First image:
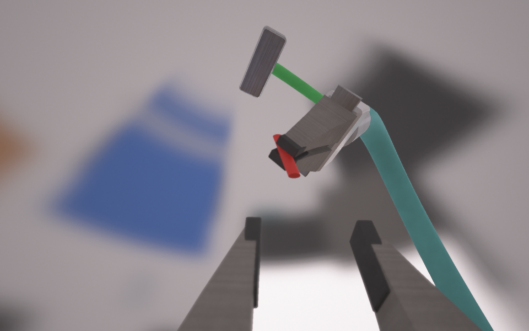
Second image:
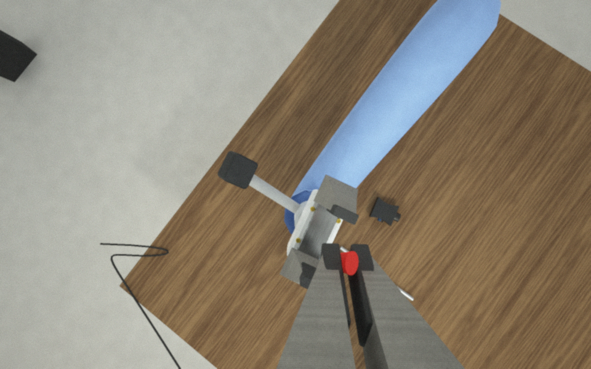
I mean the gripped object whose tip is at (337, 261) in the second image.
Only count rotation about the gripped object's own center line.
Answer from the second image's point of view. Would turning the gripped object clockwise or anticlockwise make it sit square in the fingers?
anticlockwise
